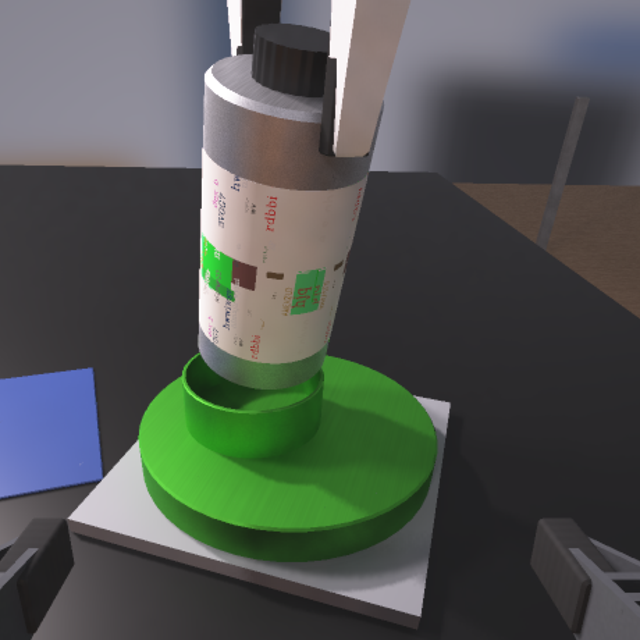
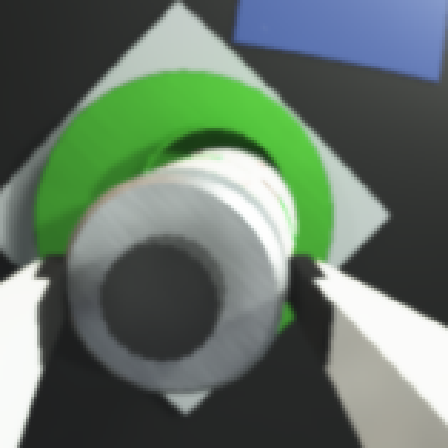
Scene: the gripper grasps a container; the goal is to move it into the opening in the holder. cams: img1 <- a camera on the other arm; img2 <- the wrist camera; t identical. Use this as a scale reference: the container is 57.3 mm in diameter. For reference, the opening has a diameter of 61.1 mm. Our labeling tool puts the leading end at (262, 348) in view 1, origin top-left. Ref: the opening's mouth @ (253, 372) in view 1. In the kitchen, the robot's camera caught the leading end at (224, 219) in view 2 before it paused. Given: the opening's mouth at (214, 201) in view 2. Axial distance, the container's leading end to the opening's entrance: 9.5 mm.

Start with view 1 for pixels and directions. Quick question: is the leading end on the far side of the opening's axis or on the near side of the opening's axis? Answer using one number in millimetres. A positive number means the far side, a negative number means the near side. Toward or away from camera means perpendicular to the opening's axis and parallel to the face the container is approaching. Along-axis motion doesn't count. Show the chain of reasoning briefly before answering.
Leading end at (262, 348), opening at (253, 372)
Gap along the axis ≈ 9.5 mm
Pushed straight in, it lands at (262, 366)
Its miss has a component of 6.1 px to the far side
Scale that way ≈ 1.11 px/mm
Offset = 6.1 / 1.11 = 5.5 mm
=> 5.5
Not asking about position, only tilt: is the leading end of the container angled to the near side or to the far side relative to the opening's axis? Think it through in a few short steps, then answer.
If it were straight, the container would be seen about 62° from end-on
It's seen about 50° from end-on
Its rear end leans 62 - 50 = 12° to the near side, so its leading end points to the far side
=> Far side
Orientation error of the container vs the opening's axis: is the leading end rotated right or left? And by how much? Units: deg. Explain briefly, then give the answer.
Leading end at (262, 348)
50 mm back along its center line: (274, 250)
If it were straight, that would be at (262, 238)
The difference has a component of 11.5 px right
At about 2.52 px/mm, that's 11.5 / 2.52 = 4.6 mm
Its rear end leans asin(4.6 / 50) = 5° that way, so its leading end points left
=> 5 deg left
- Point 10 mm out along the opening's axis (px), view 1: (253, 353)
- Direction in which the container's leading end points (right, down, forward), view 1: [-0.14, 0.69, 0.71]
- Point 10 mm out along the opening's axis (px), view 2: (216, 205)
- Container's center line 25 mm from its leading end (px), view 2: (216, 230)
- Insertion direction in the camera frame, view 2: [0.01, -0.26, 0.97]
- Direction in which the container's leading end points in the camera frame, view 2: [0.24, -0.26, 0.94]
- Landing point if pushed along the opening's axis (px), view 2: (222, 215)
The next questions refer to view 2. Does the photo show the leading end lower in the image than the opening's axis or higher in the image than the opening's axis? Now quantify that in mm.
5.8 mm lower
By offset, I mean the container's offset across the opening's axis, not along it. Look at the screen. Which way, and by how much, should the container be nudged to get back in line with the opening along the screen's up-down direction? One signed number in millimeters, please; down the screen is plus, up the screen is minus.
-5.8 mm
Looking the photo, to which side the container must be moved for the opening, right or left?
Left
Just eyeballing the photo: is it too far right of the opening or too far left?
It's too far right.
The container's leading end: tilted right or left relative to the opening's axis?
Right
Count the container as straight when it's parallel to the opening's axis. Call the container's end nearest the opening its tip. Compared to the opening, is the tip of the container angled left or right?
Right.
